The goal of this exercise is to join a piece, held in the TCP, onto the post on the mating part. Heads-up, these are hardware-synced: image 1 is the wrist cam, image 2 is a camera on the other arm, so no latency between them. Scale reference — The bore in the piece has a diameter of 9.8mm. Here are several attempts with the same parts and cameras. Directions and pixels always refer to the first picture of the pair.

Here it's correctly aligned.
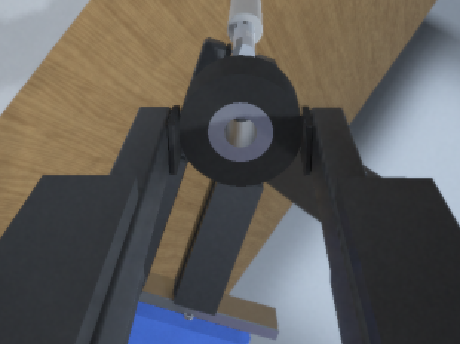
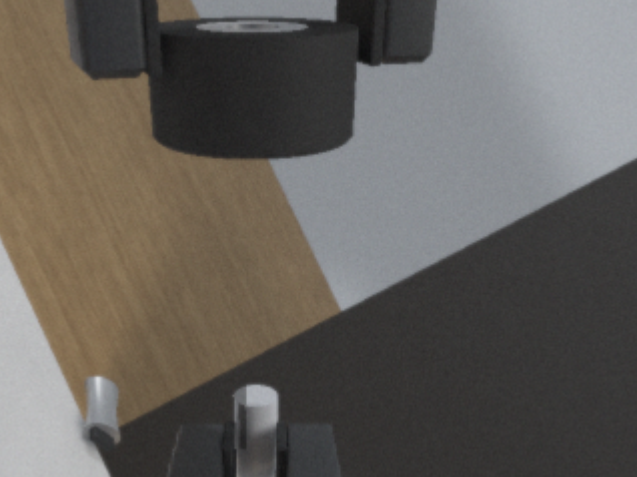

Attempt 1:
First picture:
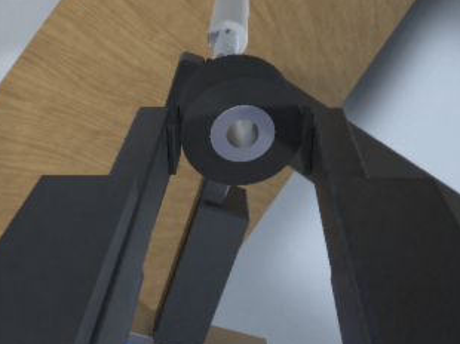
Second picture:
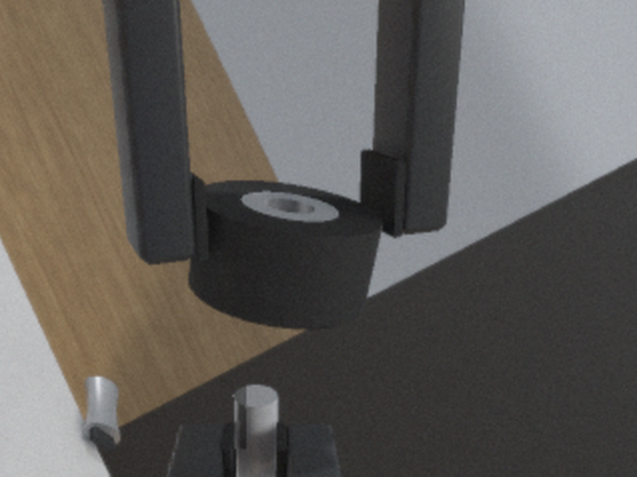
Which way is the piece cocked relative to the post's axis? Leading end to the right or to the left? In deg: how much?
Left, 8.4°
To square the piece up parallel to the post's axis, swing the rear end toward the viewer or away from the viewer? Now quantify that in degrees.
Toward, 0.2°

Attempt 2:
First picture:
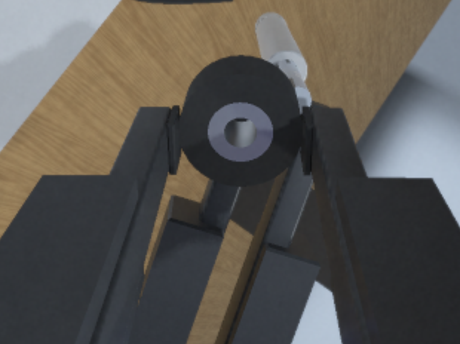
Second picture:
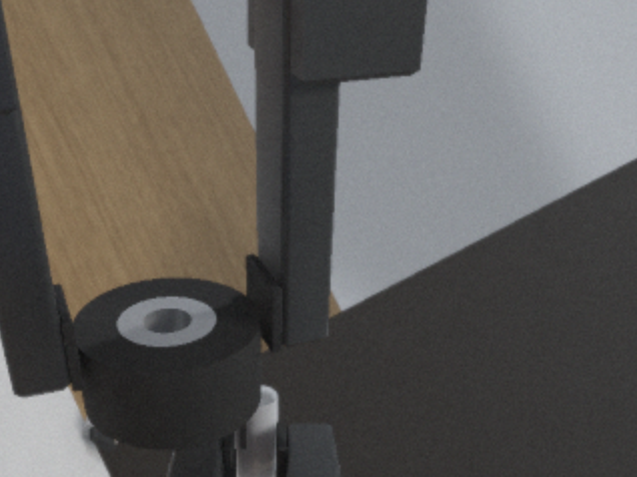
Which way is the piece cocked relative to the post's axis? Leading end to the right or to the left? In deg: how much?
Right, 2.9°
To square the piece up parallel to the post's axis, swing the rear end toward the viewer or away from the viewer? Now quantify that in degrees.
Toward, 4.5°
